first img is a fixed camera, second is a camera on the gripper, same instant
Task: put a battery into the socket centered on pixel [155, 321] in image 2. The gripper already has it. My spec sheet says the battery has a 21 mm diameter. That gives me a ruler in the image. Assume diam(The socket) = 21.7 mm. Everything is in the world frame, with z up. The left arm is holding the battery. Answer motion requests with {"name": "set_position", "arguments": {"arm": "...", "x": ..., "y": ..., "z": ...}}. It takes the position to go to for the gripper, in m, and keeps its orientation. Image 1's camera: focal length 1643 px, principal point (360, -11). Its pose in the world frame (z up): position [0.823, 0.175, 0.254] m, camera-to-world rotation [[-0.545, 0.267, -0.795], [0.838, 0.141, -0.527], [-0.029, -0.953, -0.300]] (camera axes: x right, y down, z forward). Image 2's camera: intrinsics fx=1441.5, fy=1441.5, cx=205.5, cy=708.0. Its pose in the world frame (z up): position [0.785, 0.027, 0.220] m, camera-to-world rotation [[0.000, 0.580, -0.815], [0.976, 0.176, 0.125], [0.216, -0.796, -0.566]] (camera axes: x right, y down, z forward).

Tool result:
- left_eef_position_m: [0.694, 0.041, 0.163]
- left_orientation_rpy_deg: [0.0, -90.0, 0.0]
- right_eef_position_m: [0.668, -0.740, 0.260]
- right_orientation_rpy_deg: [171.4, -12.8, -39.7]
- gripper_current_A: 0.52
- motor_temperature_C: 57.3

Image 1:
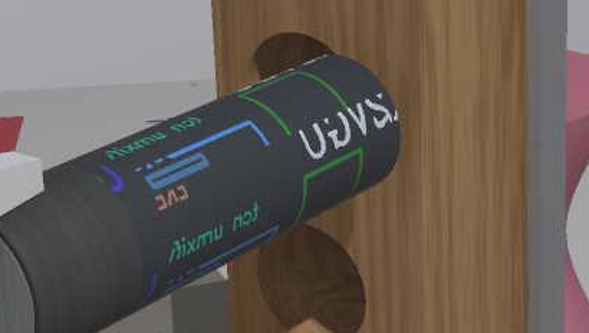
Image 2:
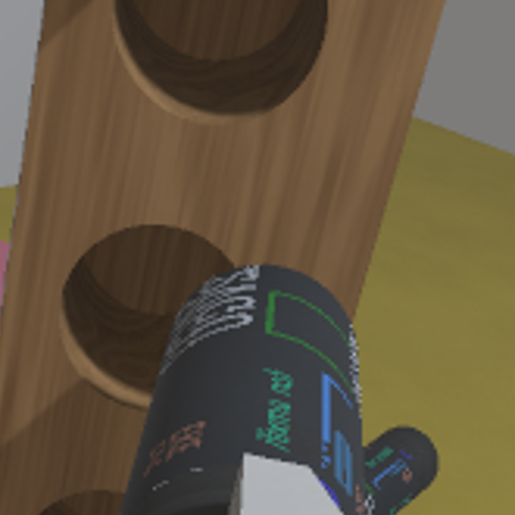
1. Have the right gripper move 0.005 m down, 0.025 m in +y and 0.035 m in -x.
{"name": "set_position", "arguments": {"arm": "right", "x": 0.633, "y": -0.715, "z": 0.255}}

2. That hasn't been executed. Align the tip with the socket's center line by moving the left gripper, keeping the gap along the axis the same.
{"name": "set_position", "arguments": {"arm": "left", "x": 0.694, "y": 0.029, "z": 0.163}}

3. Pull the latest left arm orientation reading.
[0.0, -90.0, 0.0]
